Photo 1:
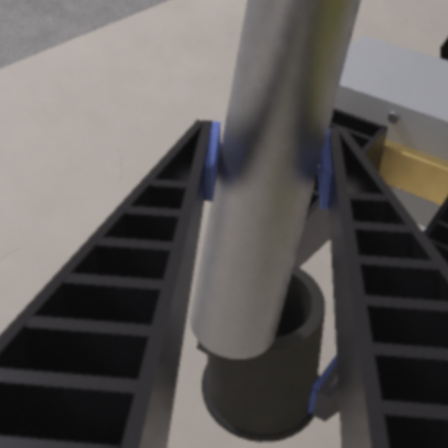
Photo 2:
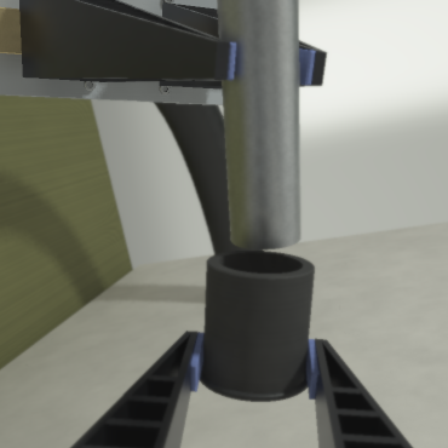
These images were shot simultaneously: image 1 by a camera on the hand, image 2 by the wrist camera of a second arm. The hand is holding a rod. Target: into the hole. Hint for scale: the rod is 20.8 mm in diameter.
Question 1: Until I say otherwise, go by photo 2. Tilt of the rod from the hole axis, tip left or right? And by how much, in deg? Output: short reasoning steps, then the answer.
Tip at (265, 238)
50 mm back along its center line: (259, 57)
If it were straight, that would be at (277, 57)
The difference has a component of 17.3 px left
At about 3.74 px/mm, that's 17.3 / 3.74 = 4.6 mm
Its back end leans asin(4.6 / 50) = 5° that way, so its tip points right
Answer: right, 5°
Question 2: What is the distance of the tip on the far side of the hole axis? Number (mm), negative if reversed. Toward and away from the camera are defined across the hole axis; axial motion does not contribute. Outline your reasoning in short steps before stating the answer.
Photo 2: tip at (265, 238), hole at (260, 262)
Photo 1: tip at (232, 323), hole at (266, 300)
Let g be the gap along the axis, d the offset away from photo 2's camera, and s the offset to the right in photo 2
s ≈ 1.1 mm
In photo 2 it looks 7.2 mm out along the axis: 0.97 g + 0.24 d = 7.2
In photo 1 it looks -5.8 mm out along the axis: 0.67 g - 0.65 d + 0.36 s = -5.8
Solving: g = 4.0 mm, d = 13.7 mm
Answer: +13.7
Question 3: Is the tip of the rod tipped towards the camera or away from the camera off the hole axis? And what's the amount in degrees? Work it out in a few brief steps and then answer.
If it were straight, the rod would be seen about 78° from end-on
It's seen about 72° from end-on
Its back end leans 78 - 72 = 6° towards the camera, so its tip points away from the camera
Answer: away, 6°
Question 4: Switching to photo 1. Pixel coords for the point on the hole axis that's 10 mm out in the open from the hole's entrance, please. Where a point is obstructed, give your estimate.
(267, 271)
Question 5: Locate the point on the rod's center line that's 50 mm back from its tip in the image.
(270, 152)
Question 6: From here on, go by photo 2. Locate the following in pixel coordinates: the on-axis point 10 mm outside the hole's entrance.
(262, 226)
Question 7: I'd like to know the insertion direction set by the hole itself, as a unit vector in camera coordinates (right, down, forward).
[-0.05, 0.96, 0.29]
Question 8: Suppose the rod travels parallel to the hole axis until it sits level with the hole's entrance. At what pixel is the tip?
(265, 251)
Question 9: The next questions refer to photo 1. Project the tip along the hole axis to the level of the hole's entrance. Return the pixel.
(232, 334)
